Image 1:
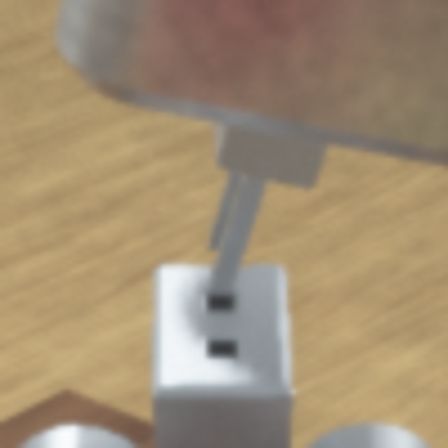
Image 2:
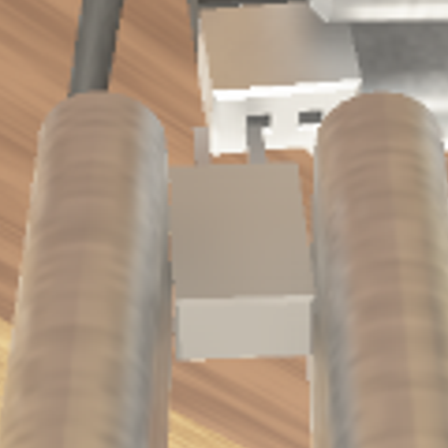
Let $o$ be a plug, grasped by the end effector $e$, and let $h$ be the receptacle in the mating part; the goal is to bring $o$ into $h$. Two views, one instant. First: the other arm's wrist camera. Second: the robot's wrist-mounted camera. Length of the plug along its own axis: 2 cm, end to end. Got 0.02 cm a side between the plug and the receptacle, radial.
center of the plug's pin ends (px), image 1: (219, 265)
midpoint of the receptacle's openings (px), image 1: (221, 322)
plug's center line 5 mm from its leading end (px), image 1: (248, 172)
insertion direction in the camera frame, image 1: [0.01, 0.68, 0.73]
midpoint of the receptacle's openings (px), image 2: (285, 122)
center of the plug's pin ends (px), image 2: (227, 132)
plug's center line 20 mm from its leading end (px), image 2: (244, 326)
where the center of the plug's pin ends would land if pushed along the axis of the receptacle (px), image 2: (227, 127)
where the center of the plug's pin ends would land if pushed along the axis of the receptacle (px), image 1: (219, 273)

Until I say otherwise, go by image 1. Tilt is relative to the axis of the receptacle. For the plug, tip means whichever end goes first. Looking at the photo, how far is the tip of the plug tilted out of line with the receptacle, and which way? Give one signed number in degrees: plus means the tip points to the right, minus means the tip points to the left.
-16°

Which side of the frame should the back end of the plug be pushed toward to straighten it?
Left

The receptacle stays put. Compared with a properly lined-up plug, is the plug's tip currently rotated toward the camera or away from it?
The tip is rotated 5° toward the camera.

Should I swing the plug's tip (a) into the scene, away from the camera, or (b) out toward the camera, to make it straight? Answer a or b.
a

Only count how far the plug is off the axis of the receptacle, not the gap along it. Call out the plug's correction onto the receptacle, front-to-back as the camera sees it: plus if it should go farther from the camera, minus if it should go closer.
-4 mm

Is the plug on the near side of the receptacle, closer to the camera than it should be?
No
